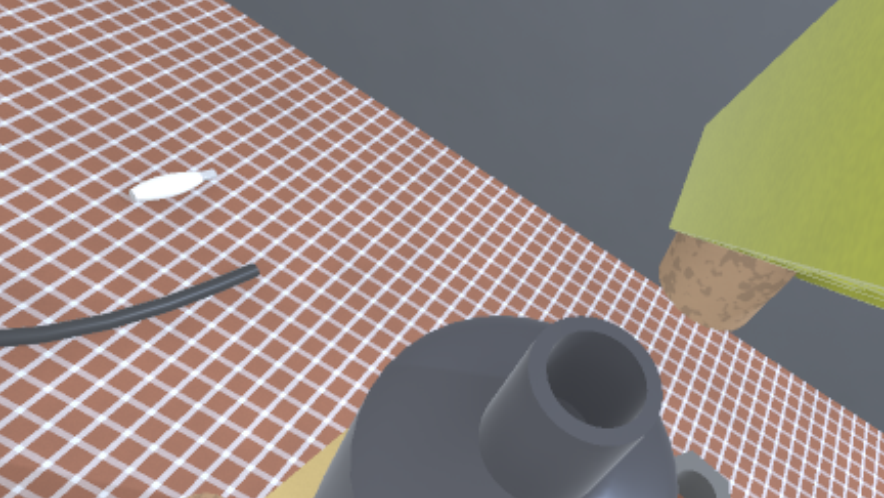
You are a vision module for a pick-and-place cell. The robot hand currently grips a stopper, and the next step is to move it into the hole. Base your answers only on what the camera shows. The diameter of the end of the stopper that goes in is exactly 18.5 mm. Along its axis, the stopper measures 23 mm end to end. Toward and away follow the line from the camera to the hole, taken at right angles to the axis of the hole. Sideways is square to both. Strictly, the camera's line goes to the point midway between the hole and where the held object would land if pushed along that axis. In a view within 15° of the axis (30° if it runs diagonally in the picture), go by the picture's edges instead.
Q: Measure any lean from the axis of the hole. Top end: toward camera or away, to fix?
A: toward
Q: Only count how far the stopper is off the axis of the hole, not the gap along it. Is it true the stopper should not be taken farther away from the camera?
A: Yes
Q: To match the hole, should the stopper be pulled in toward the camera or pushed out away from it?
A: Pulled in
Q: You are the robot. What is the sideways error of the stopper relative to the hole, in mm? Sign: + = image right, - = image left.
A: +3.9 mm
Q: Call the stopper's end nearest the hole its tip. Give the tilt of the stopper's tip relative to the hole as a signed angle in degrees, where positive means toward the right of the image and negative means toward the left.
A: +4°
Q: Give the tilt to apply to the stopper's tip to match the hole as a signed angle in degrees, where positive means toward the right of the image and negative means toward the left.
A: -4°
